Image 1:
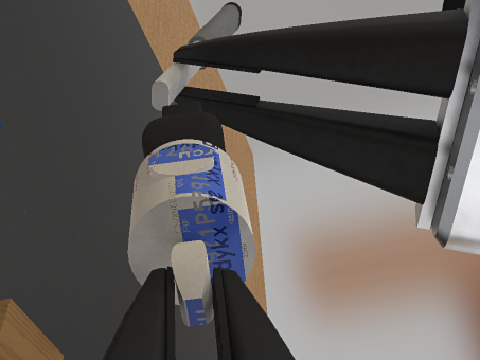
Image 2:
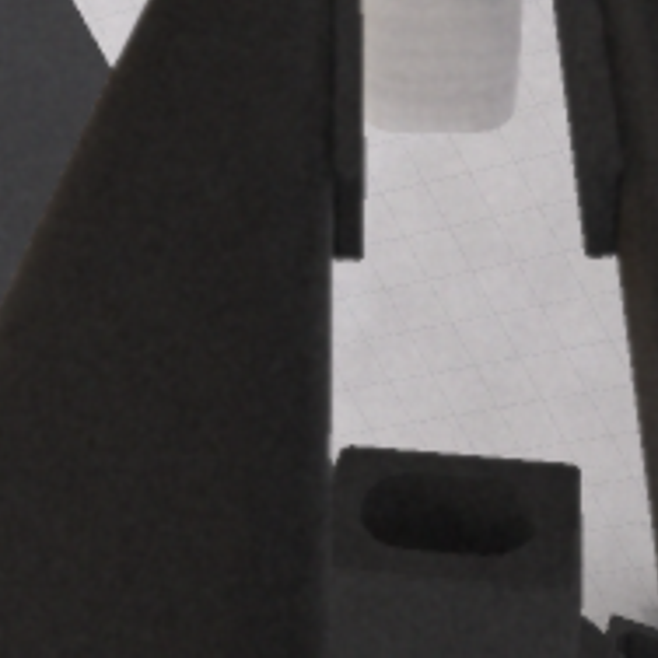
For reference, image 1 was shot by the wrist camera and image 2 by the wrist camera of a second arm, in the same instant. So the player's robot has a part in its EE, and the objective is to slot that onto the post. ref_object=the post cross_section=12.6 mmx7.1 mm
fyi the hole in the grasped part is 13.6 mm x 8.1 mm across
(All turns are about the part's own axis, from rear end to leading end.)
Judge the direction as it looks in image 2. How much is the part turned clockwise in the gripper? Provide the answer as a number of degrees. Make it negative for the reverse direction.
10
